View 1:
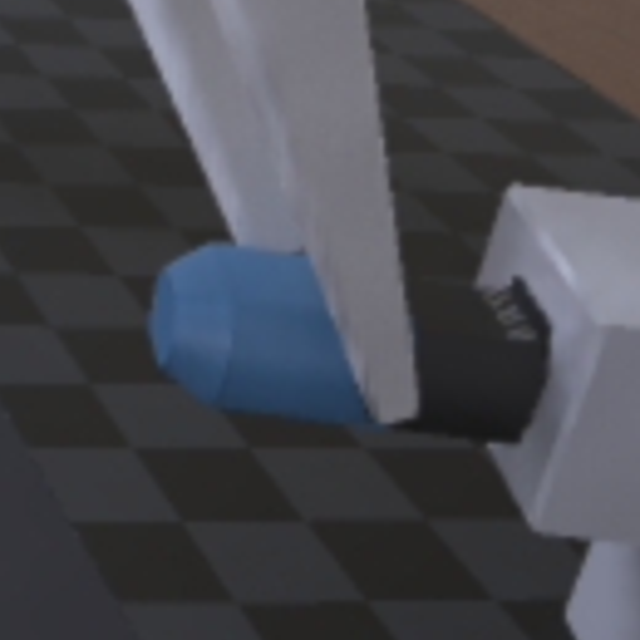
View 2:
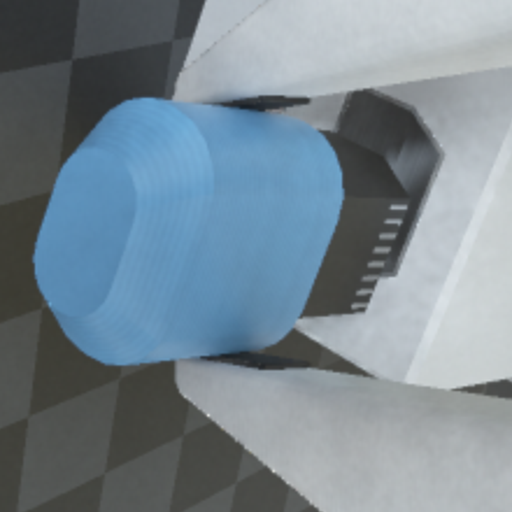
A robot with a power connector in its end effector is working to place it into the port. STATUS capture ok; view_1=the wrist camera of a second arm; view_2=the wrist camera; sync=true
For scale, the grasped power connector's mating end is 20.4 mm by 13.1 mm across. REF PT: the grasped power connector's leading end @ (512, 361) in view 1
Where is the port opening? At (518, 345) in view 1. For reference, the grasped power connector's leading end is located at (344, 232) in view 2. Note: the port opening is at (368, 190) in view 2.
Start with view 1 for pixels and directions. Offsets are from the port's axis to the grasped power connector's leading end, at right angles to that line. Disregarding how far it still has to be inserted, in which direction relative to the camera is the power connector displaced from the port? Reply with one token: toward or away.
toward
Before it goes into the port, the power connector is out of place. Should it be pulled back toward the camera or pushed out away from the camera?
Pushed out
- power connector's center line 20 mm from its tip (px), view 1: (353, 340)
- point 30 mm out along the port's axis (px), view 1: (285, 315)
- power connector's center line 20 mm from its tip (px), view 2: (242, 232)
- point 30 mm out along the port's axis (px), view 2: (212, 183)
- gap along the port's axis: 2 mm
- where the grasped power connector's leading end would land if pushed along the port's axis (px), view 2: (354, 232)
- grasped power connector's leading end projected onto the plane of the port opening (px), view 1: (531, 363)
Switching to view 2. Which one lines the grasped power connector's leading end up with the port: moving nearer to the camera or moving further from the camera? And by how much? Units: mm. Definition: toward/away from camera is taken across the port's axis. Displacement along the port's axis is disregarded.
2 mm nearer
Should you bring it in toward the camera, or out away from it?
In toward the camera
